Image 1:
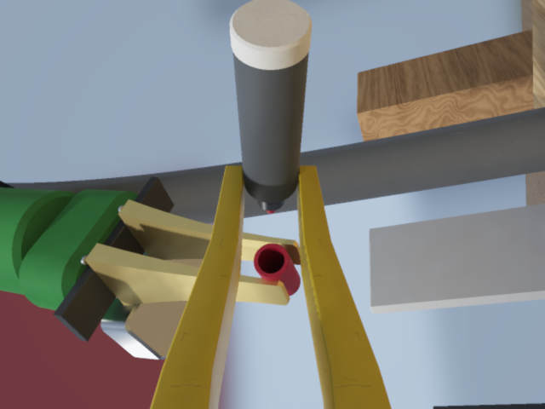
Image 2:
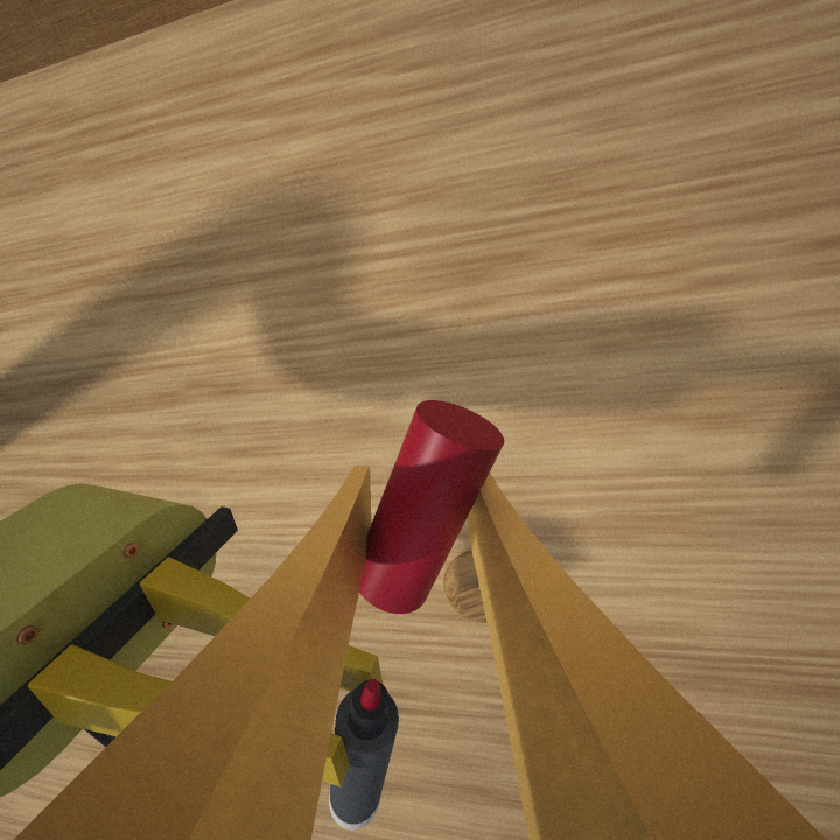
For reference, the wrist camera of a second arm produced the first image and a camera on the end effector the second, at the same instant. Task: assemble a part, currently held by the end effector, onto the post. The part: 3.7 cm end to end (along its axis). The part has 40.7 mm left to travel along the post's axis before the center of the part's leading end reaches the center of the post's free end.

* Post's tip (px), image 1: [270, 209]
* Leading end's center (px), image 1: [271, 260]
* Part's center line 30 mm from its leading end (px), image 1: [282, 278]
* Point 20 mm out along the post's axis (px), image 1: [270, 237]
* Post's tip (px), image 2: [373, 685]
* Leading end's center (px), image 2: [390, 581]
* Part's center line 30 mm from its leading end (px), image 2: [446, 456]
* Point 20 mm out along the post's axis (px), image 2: [380, 640]
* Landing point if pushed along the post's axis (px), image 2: [373, 685]
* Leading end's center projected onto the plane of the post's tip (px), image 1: [271, 209]
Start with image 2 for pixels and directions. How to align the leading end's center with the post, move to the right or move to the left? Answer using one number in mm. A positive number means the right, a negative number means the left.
0
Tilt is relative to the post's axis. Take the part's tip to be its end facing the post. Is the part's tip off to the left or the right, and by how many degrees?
The left, 11.0°
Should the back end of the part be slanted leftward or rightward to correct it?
It should be slanted leftward.
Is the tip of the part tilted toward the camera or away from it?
toward
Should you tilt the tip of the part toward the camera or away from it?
away
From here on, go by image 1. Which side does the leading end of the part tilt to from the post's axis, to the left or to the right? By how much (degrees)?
Left, 10.7 deg
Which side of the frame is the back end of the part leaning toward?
Right
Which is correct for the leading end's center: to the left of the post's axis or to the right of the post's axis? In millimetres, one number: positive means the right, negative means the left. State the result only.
0
